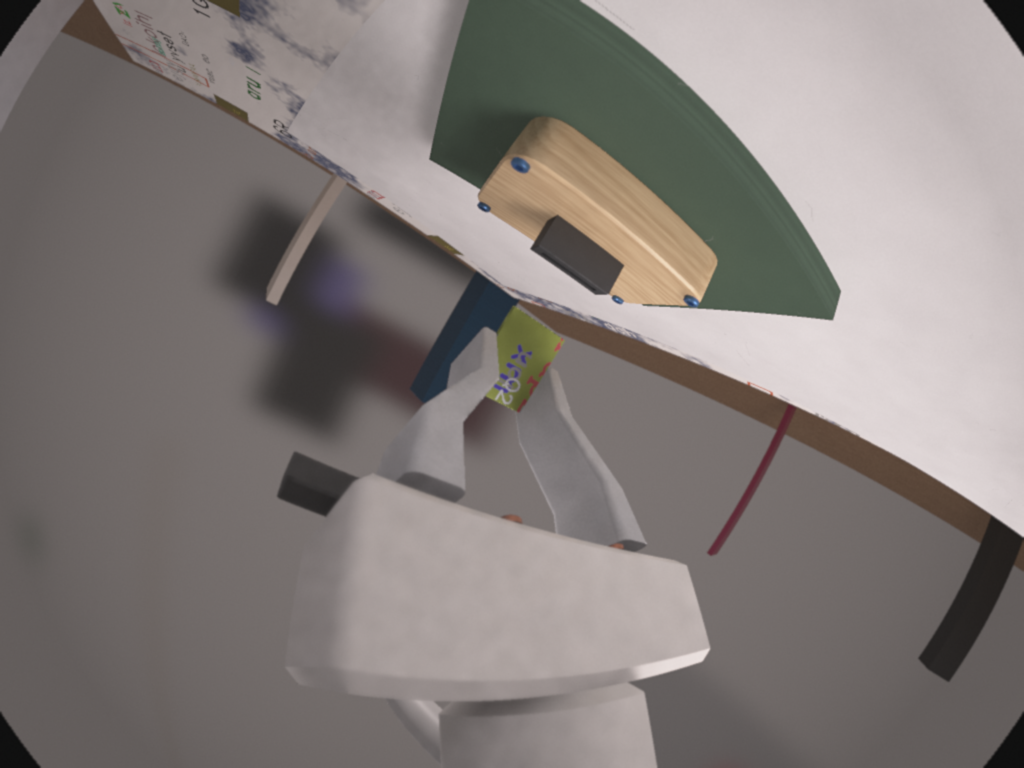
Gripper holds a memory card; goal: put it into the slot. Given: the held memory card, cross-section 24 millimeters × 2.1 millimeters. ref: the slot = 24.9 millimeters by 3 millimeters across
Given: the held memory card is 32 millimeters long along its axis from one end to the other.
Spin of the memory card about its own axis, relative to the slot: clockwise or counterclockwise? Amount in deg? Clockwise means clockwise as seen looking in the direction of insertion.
clockwise, 9°
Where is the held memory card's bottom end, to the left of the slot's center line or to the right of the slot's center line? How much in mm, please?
right, 0.1 mm
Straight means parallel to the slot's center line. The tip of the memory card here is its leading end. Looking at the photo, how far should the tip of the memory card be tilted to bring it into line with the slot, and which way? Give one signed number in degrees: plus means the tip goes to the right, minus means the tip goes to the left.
-2°
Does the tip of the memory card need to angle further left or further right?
Further left
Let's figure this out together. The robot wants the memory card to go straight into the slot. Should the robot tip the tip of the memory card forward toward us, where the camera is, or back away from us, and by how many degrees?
Back away from us, 2 degrees.
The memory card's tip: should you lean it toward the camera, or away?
away
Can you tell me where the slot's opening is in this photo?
(569, 271)
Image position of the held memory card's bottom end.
(540, 323)
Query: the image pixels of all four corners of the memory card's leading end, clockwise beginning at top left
(513, 305), (515, 306), (565, 340), (562, 339)
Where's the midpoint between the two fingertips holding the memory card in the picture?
(505, 369)
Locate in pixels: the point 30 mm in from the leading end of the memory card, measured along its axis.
(496, 394)
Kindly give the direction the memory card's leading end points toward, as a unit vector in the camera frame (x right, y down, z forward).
[0.52, -0.85, -0.08]
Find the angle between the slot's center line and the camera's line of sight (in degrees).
73°
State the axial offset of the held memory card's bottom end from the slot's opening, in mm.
22.1 mm
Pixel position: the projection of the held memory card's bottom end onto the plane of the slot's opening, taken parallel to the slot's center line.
(569, 272)
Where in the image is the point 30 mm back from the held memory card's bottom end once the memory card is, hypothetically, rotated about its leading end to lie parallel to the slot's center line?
(498, 396)
